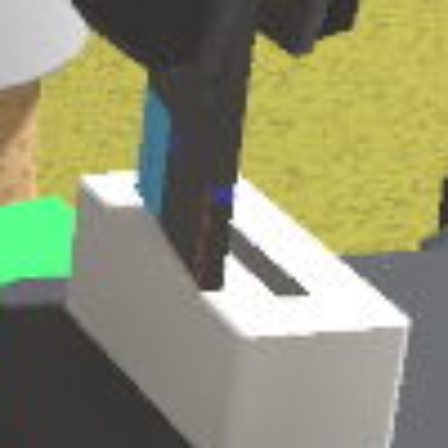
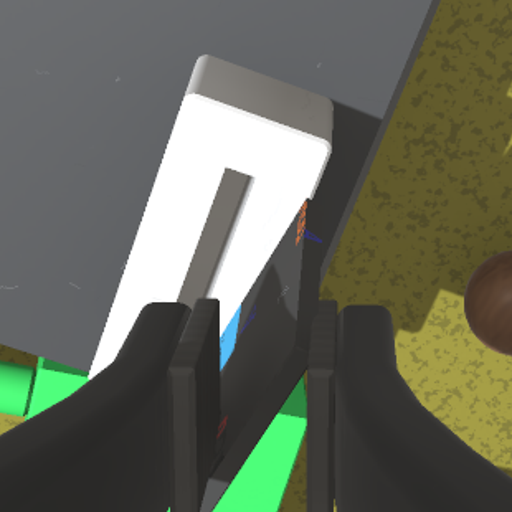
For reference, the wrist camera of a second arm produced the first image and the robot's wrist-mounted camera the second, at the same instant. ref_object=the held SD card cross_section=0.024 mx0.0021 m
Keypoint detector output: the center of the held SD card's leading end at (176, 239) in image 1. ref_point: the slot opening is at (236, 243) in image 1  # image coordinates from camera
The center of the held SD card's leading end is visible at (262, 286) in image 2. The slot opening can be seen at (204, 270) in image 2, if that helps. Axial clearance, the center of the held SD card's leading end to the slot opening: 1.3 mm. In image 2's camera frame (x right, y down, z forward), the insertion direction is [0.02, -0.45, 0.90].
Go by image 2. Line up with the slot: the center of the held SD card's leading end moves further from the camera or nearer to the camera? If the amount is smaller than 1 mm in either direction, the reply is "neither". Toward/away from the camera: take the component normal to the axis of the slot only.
neither
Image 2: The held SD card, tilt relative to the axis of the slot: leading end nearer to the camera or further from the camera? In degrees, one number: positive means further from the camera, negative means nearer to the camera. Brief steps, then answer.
If it were straight, the held SD card would be seen about 28° from end-on
It's seen about 28° from end-on
Its rear end leans 28 - 28 = 0°
Answer: 0
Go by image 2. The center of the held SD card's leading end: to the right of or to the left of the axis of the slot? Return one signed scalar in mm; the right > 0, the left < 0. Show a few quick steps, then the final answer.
Leading end at (262, 286), slot at (204, 270)
Gap along the axis ≈ 1.3 mm
Pushed straight in, it lands at (262, 281)
Its miss has a component of 59.6 px to the right
Scale that way ≈ 8.97 px/mm
Offset = 59.6 / 8.97 = 6.6 mm
Answer: 6.6
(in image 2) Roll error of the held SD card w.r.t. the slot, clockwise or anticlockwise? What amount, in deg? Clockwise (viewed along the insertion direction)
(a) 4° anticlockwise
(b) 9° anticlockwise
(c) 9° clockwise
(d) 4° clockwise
c
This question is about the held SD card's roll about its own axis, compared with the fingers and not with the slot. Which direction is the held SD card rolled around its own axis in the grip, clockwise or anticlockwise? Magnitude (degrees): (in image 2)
30° clockwise
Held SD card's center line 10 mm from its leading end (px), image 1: (189, 135)
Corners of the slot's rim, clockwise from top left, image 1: (164, 194), (197, 192), (313, 295), (278, 298)
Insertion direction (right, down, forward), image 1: [-0.05, 0.90, 0.44]
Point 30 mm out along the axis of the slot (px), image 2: (170, 418)
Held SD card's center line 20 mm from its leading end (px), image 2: (249, 381)
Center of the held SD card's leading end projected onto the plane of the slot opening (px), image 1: (175, 252)
